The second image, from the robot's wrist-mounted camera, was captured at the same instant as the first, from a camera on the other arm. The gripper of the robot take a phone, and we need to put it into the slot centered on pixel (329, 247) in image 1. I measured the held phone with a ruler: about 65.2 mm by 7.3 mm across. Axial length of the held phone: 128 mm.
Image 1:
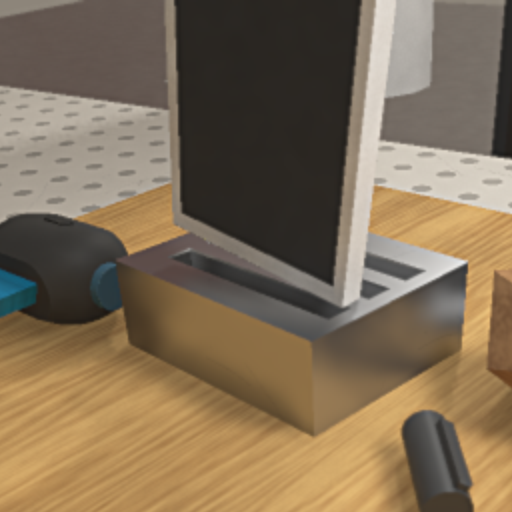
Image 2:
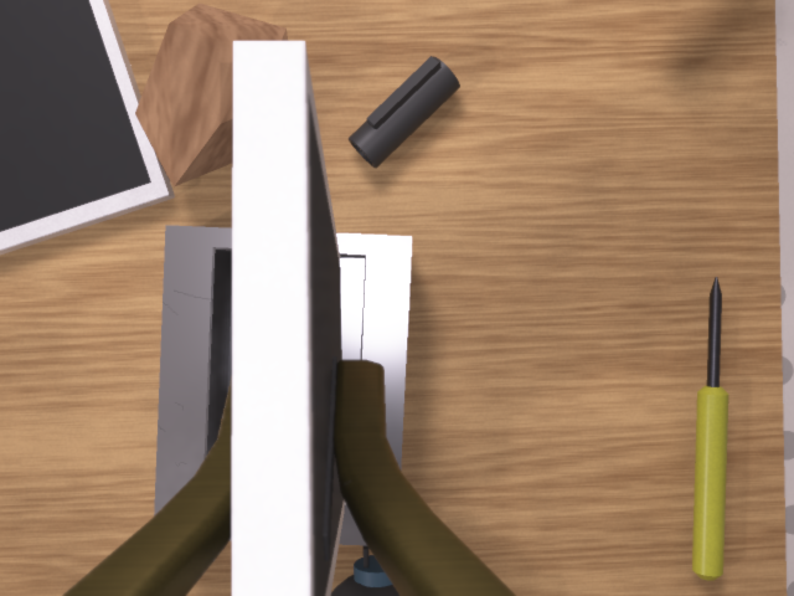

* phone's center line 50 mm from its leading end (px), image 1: x=267, y=74
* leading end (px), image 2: x=328, y=382
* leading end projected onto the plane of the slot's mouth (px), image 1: x=262, y=276
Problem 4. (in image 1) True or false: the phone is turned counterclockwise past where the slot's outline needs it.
True
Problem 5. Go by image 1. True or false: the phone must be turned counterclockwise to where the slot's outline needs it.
False
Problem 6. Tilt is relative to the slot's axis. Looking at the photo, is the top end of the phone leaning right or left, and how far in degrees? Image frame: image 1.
Right, 5.6°
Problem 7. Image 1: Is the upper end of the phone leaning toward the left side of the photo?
No
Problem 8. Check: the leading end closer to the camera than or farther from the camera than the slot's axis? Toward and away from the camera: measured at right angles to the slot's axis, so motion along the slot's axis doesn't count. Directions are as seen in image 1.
closer
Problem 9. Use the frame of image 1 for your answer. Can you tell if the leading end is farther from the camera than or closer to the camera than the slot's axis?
closer
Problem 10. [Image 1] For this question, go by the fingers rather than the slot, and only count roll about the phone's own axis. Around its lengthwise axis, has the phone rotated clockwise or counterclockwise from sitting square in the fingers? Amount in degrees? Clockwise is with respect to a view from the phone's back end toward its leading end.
counterclockwise, 0.1°
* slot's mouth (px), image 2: x=225, y=374
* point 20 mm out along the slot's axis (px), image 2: x=209, y=384
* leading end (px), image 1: x=261, y=259
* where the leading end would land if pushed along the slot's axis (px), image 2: x=329, y=379
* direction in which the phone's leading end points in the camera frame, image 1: [-0.05, 0.74, 0.67]
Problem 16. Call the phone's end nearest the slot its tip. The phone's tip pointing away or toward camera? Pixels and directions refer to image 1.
away
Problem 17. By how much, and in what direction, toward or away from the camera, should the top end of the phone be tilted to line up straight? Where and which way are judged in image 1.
6.4° away from the camera
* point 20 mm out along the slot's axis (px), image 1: x=327, y=181
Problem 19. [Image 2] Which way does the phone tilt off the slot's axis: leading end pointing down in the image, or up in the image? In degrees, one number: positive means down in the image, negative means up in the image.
+8.4
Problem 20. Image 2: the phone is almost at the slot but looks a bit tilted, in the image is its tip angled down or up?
its tip is angled down.
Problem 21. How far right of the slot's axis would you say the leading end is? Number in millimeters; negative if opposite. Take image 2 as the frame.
+28
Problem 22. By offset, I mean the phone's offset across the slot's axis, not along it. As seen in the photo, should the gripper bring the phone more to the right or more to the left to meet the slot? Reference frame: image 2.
It should bring it more to the left.
